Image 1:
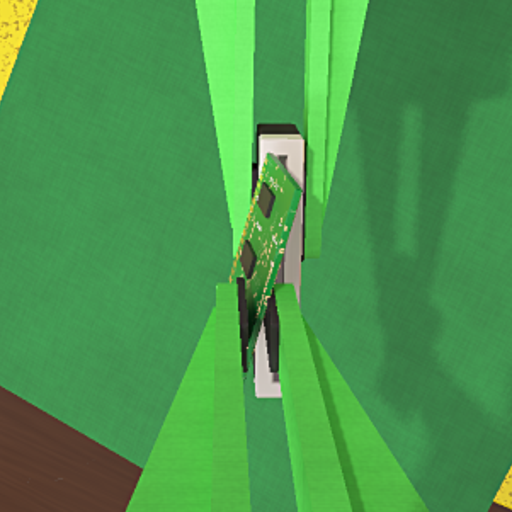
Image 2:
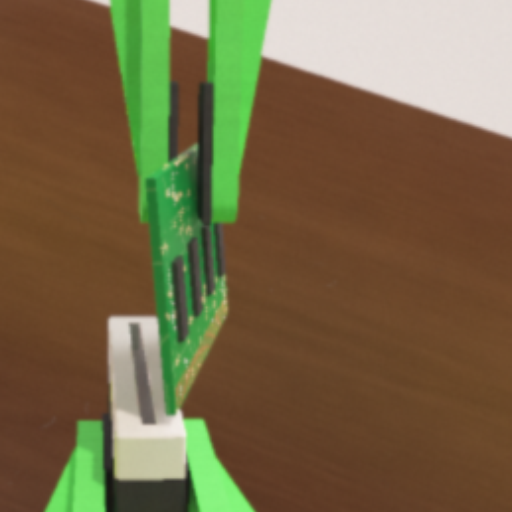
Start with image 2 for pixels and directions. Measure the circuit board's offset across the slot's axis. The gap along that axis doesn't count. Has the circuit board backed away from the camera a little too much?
No
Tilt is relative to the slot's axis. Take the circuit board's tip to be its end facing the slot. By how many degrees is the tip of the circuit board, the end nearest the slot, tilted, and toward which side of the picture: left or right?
6° to the right
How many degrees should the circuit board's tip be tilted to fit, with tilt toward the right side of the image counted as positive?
-6°
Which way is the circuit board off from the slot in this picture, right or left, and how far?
Right, 11.0 mm
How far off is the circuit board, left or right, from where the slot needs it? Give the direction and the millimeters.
11.0 mm right
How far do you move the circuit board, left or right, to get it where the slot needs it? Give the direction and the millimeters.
11.0 mm left
